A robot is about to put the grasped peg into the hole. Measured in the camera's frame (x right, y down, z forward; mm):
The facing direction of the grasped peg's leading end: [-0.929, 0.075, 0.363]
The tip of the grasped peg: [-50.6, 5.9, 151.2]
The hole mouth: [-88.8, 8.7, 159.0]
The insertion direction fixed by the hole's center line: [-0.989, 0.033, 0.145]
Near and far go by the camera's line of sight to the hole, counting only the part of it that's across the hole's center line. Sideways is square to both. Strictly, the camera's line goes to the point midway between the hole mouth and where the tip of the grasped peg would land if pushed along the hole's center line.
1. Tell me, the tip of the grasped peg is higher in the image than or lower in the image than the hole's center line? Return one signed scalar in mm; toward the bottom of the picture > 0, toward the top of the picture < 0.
-1.5
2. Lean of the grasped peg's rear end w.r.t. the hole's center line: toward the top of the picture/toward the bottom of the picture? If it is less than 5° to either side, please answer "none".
none
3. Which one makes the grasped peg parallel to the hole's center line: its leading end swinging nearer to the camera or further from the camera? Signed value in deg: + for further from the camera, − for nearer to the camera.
-13
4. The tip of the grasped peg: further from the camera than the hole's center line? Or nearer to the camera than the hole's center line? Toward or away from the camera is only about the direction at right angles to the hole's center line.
Nearer
